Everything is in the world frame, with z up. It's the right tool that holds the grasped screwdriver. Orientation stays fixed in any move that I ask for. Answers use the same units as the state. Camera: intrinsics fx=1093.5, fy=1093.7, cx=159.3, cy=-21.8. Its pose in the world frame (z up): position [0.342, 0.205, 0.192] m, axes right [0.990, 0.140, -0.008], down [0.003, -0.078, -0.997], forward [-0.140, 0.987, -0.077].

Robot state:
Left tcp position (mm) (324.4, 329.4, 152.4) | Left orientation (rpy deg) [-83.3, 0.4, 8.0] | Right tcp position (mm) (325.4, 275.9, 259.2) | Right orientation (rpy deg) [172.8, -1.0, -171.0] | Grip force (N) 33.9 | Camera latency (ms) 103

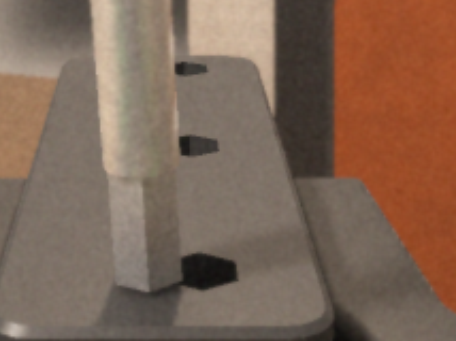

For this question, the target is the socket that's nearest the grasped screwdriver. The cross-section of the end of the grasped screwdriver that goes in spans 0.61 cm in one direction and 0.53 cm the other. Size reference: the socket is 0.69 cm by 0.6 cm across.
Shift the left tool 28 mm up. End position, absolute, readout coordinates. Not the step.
(324.4, 329.4, 180.4)

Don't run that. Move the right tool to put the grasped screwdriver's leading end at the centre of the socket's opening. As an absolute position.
(329.4, 278.2, 259.1)

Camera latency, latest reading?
103 ms
